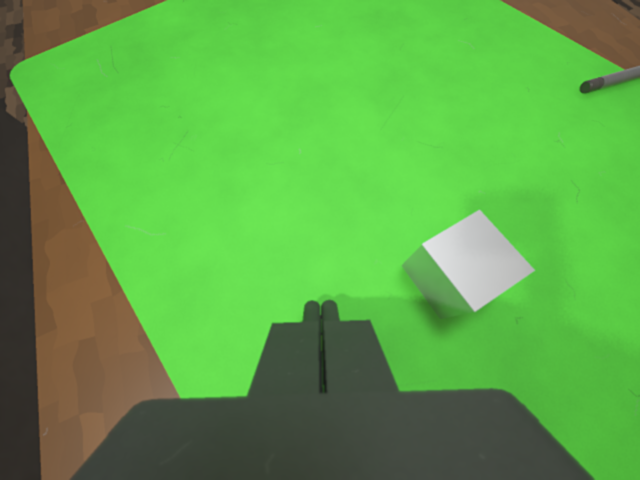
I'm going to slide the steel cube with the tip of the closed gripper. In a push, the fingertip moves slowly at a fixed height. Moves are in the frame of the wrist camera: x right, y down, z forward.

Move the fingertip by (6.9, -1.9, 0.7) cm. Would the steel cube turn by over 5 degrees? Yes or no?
No

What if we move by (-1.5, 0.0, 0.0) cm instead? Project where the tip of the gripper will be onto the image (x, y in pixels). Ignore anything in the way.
(293, 313)

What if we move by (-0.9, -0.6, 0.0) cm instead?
(303, 302)
